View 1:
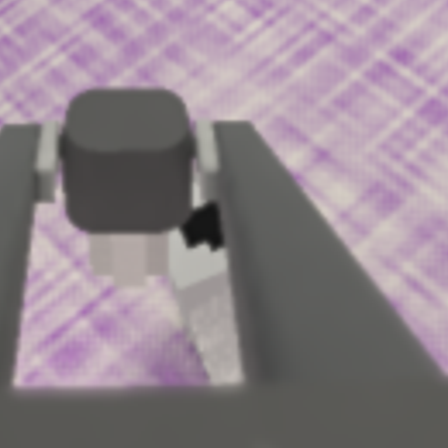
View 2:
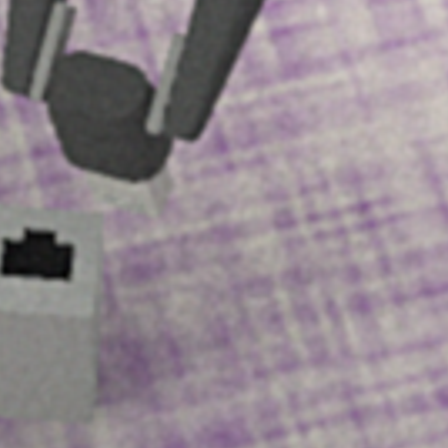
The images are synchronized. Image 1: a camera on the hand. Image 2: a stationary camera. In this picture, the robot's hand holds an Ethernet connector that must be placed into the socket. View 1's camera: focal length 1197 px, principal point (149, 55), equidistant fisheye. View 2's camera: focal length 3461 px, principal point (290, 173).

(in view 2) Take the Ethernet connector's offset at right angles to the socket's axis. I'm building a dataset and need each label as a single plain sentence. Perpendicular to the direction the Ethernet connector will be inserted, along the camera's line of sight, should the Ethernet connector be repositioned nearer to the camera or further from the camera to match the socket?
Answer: It should be repositioned nearer to the camera.
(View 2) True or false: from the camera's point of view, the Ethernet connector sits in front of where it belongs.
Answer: False
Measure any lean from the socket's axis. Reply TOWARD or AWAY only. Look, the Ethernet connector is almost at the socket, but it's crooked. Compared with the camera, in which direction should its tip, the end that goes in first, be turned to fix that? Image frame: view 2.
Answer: AWAY
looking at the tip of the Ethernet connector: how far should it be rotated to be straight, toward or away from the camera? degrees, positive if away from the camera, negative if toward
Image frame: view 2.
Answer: +3°
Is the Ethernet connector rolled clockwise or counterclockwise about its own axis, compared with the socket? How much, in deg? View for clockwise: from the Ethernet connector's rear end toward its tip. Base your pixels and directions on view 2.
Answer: clockwise, 18°
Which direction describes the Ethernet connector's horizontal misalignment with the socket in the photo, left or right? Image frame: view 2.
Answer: Right
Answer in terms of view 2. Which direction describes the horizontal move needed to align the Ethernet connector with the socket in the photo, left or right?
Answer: Left
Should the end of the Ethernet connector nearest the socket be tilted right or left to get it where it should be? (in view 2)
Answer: left
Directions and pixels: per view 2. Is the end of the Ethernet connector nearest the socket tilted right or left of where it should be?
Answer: right
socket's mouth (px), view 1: (214, 219)
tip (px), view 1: (129, 258)
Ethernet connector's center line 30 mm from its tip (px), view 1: (127, 136)
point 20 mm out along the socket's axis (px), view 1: (195, 149)
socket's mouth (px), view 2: (37, 259)
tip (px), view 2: (134, 194)
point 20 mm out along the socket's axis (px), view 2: (35, 202)
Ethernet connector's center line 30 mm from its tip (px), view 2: (100, 96)
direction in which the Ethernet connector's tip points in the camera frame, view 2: [0.14, 0.52, 0.84]
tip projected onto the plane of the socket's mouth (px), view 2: (134, 226)
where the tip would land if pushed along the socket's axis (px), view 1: (143, 292)
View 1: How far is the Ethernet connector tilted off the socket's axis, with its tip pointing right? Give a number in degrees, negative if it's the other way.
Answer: -11
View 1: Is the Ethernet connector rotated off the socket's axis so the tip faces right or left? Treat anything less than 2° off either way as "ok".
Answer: left
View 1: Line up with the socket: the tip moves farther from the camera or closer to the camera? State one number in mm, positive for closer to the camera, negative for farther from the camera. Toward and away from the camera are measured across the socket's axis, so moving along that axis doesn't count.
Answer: -9.0
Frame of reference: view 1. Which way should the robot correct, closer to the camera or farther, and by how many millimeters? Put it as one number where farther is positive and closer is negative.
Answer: +9.0 mm
